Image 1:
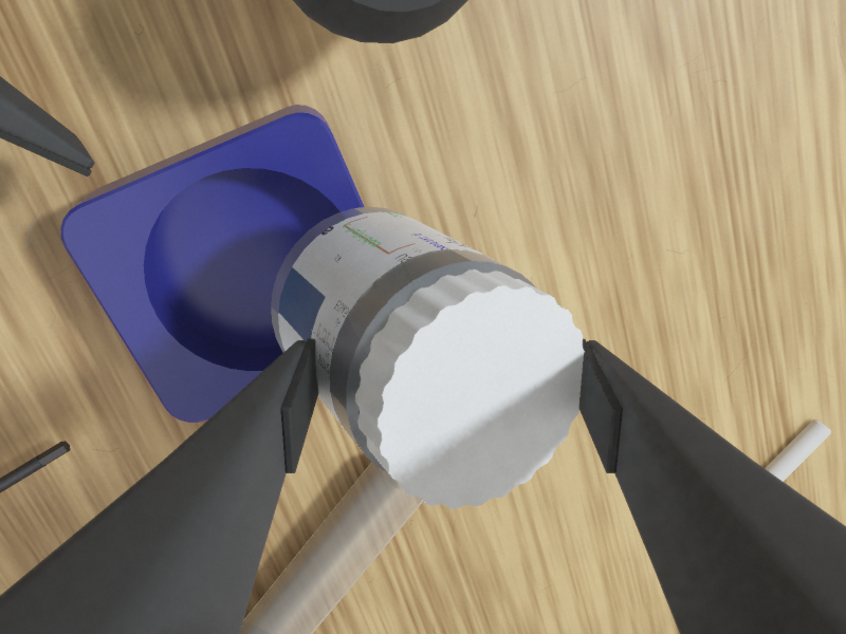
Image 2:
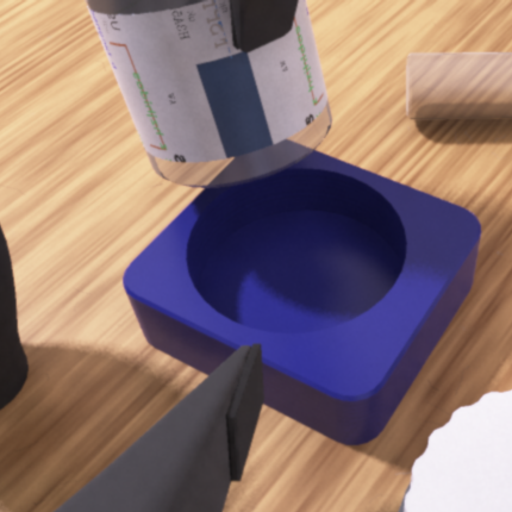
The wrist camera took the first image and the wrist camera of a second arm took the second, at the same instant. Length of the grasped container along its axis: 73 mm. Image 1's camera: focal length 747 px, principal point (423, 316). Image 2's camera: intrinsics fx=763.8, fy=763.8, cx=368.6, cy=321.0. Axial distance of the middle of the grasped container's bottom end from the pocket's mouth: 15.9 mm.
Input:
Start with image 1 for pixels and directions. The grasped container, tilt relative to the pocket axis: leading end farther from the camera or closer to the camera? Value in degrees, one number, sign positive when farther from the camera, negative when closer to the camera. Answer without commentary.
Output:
-1
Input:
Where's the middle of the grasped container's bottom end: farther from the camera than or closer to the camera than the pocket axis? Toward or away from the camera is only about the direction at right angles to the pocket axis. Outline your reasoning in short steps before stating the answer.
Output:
Image 1: leading end at (360, 297), pocket at (255, 274)
Image 2: leading end at (243, 142), pocket at (296, 243)
Let g be the gap along the axis, d the offset away from image 1's camera, and s the offset to the right in image 1
s ≈ 31.1 mm
In image 1 it looks 2.8 mm out along the axis: 0.3 g + 0.93 d - 0.21 s = 2.8
In image 2 it looks 32.0 mm out along the axis: 0.67 g + 0.39 d + 0.63 s = 32.0
Solving: g = 15.6 mm, d = 5.0 mm
Answer: Farther
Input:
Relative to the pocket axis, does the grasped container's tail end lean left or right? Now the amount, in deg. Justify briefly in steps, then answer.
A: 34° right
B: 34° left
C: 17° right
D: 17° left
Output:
Leading end at (360, 297)
50 mm back along its center line: (439, 361)
If it were straight, that would be at (380, 367)
The difference has a component of 61.0 px right
At about 4.12 px/mm, that's 61.0 / 4.12 = 14.8 mm
Its tail end leans asin(14.8 / 50) = 17° that way, so its leading end points left
Answer: C
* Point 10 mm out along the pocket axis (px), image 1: (254, 284)
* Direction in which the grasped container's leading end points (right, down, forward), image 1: [-0.45, -0.33, 0.83]
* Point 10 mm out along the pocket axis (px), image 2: (294, 220)
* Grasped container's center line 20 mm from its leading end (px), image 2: (224, 79)
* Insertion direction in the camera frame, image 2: [0.00, 0.59, 0.81]
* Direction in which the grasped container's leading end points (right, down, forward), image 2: [0.18, 0.76, 0.63]
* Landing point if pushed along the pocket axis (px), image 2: (250, 181)
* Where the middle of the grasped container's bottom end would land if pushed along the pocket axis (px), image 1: (356, 281)
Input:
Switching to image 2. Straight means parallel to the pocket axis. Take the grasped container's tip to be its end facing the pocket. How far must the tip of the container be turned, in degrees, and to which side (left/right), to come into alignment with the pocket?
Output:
7 degrees, left
